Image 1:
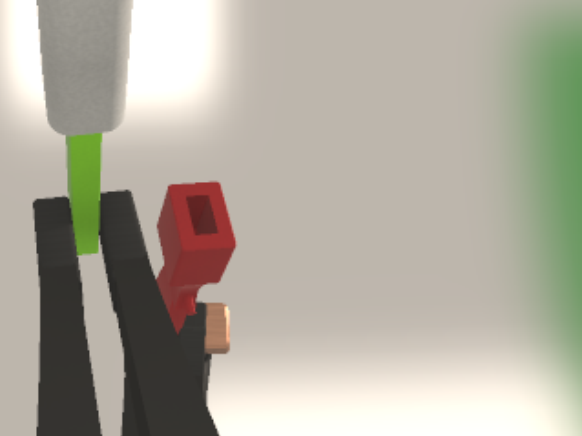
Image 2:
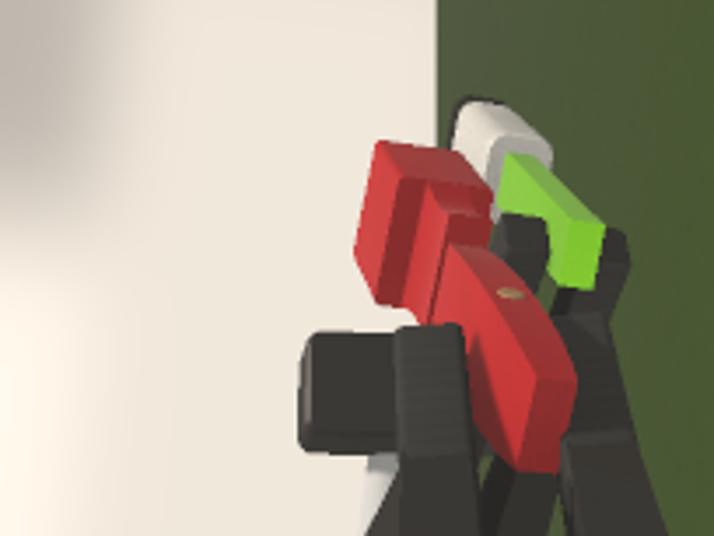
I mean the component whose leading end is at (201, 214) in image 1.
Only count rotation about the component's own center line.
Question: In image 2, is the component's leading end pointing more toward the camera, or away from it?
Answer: away
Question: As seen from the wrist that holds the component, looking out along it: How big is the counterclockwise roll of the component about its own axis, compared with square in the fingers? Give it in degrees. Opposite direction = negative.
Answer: -15
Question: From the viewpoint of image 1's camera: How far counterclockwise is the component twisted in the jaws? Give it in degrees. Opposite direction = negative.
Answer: 15
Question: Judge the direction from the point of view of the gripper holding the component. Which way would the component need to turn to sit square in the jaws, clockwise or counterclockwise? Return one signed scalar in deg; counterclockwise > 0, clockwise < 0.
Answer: 15
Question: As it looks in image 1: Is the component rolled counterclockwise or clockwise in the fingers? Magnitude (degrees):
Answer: 15 deg counterclockwise
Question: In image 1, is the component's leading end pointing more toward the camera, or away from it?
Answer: toward
